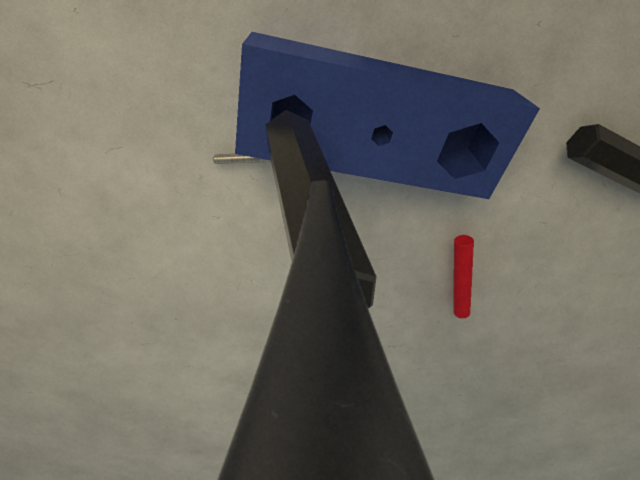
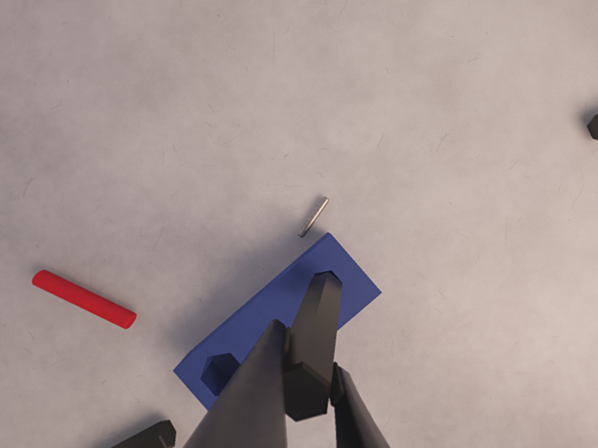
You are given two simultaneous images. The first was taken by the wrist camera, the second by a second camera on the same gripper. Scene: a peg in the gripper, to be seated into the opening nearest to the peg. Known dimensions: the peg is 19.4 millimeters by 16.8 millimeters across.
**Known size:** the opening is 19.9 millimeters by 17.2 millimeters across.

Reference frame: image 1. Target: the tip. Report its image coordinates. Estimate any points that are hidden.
(287, 132)

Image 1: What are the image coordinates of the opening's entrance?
(291, 118)

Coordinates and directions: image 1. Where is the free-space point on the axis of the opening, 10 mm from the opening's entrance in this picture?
(289, 126)

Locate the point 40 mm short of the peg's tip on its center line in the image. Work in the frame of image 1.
(303, 185)

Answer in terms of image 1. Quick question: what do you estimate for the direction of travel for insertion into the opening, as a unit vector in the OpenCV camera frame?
[-0.01, -0.62, 0.79]

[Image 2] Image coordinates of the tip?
(326, 288)

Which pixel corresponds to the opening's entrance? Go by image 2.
(325, 286)

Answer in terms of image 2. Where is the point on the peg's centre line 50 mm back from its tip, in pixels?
(315, 330)

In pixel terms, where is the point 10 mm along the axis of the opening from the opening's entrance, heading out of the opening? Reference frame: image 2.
(327, 289)

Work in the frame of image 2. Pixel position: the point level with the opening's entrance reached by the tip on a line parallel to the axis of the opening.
(324, 283)

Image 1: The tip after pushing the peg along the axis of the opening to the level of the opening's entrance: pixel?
(289, 121)

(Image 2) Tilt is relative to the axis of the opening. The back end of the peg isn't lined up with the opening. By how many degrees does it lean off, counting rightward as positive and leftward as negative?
-9°

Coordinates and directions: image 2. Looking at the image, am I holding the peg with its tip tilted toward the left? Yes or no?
No

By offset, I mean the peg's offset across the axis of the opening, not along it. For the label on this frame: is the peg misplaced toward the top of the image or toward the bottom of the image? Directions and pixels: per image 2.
Top

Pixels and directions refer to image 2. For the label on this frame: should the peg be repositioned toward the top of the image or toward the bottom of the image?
Bottom

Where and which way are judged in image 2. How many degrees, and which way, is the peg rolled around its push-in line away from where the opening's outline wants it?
12° counterclockwise.

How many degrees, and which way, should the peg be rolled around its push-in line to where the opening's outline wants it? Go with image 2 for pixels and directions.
12° clockwise.

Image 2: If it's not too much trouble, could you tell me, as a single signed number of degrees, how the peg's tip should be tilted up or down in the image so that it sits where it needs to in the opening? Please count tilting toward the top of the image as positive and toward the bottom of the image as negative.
-7°

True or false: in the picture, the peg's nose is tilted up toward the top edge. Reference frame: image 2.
True
